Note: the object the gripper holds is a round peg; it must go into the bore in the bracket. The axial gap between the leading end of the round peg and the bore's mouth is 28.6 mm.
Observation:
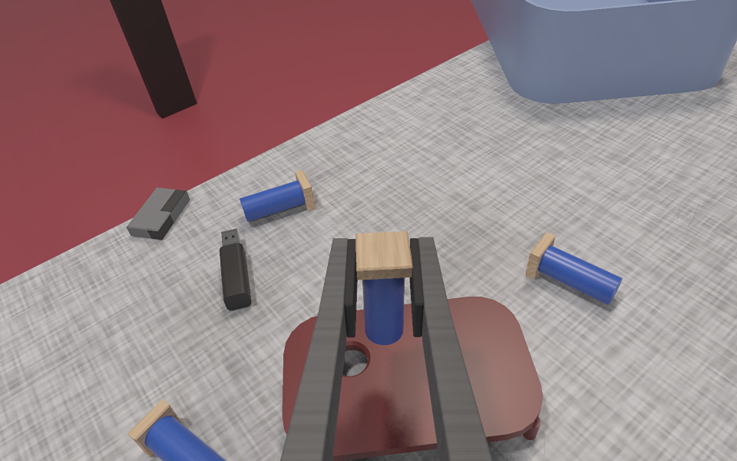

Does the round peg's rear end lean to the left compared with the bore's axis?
no
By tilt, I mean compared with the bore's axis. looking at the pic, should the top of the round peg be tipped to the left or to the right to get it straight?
left
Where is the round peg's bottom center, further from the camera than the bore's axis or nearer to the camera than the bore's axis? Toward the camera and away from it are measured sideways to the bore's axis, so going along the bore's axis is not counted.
nearer
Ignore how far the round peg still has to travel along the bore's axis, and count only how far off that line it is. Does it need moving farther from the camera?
Yes.
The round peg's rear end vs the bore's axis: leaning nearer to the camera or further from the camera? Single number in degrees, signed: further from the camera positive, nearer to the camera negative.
+4.1
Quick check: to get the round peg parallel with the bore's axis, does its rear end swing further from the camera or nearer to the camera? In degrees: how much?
4.1° nearer
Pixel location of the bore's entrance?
x=350, y=358
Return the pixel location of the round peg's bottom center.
x=384, y=329
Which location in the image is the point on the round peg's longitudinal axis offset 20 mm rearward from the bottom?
x=383, y=289
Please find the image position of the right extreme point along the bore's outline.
x=367, y=356
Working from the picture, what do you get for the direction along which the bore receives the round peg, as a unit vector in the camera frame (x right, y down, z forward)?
[0.07, 0.70, 0.71]
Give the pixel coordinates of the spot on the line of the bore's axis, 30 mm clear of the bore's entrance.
x=341, y=312
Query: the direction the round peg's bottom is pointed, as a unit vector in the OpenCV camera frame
[0.03, 0.76, 0.65]
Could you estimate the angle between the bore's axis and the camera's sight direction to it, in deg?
31.7
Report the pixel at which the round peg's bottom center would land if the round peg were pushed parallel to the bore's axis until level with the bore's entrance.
x=388, y=372
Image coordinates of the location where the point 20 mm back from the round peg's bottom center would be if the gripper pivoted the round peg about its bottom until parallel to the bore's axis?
x=380, y=292
